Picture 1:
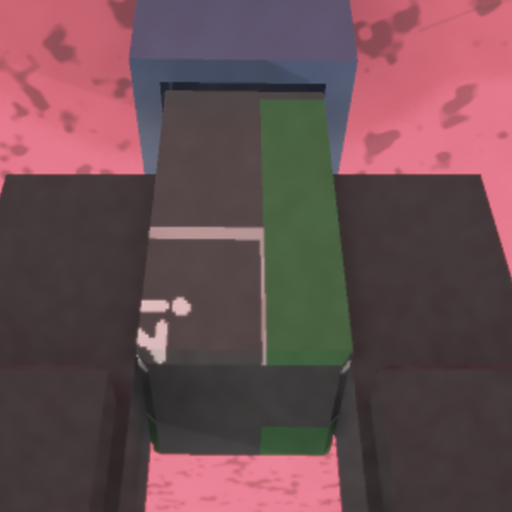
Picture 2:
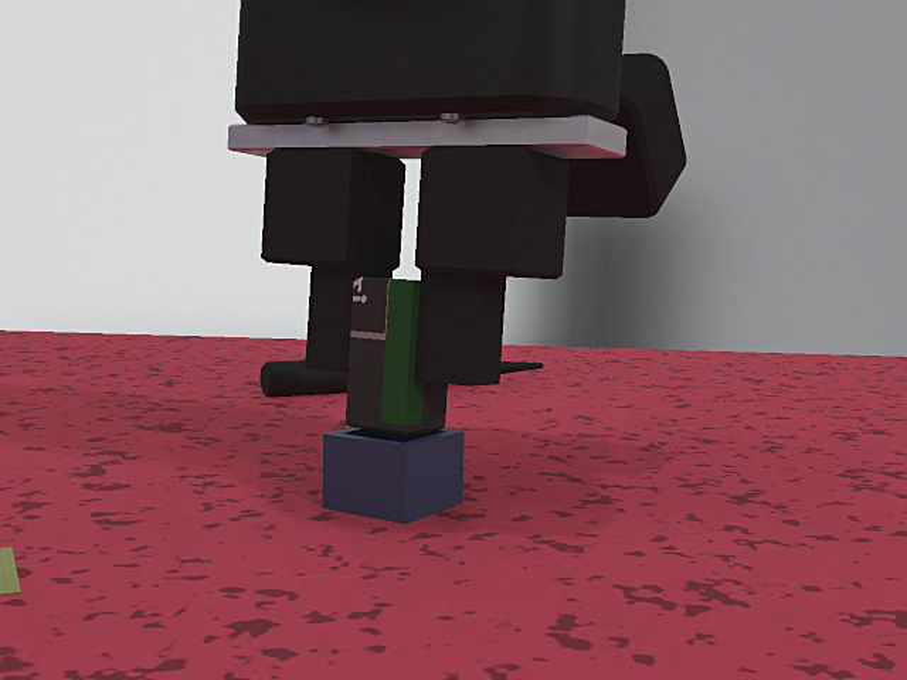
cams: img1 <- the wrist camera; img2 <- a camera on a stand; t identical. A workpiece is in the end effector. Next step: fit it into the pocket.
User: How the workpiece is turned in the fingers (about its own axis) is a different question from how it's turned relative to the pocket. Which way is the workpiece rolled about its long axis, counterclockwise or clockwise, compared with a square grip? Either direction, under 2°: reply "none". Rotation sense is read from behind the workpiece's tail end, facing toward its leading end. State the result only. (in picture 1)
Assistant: none

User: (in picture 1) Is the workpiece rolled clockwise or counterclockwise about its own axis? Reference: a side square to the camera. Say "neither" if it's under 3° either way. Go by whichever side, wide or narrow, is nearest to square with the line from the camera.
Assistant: neither

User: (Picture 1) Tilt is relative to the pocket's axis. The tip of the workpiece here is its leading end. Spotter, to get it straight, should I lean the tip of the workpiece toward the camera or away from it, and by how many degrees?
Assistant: Toward the camera, 5°

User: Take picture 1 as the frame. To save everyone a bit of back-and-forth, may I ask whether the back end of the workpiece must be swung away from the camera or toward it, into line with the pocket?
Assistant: Away

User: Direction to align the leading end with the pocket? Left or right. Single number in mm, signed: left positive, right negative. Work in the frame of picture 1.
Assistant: 0.1
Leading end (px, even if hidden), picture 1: [243, 148]
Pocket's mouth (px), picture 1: [241, 143]
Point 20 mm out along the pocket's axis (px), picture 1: [241, 298]
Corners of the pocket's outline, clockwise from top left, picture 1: [159, 81], [326, 83], [311, 196], [170, 194]
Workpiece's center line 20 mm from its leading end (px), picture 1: [243, 294]
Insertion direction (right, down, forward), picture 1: [0.00, -0.82, 0.57]
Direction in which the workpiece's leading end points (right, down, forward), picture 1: [0.00, -0.77, 0.64]
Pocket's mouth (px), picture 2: [394, 432]
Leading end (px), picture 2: [395, 428]
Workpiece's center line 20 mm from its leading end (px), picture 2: [401, 336]
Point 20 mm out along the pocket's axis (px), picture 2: [395, 340]
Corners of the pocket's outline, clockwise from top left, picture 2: [341, 433], [386, 422], [446, 431], [403, 442]
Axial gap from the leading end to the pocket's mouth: 0.8 mm
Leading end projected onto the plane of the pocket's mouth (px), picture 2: [395, 432]
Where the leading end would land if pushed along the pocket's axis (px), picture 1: [243, 143]

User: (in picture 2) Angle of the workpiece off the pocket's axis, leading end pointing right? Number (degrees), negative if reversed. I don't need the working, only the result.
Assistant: -3

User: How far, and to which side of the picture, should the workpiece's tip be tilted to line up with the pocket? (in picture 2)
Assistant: 3° to the right
